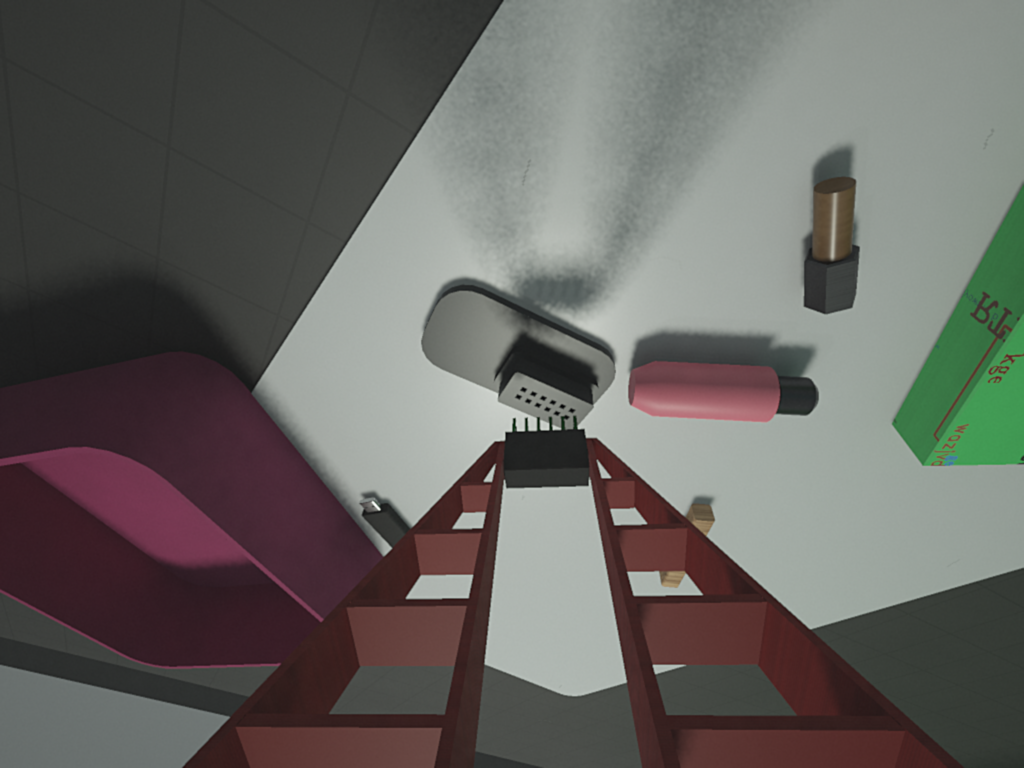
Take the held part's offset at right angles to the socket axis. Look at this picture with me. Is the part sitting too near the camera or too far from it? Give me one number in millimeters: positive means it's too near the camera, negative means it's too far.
+4 mm
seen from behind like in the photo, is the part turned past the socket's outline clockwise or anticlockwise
anticlockwise
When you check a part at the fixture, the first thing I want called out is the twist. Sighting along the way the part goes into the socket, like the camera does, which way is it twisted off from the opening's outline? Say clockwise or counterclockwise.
counterclockwise
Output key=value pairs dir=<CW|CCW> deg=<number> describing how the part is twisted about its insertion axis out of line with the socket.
dir=CCW deg=31.4
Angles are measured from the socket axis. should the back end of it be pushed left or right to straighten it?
left
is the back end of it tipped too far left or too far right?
right
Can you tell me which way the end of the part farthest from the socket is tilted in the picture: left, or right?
Right
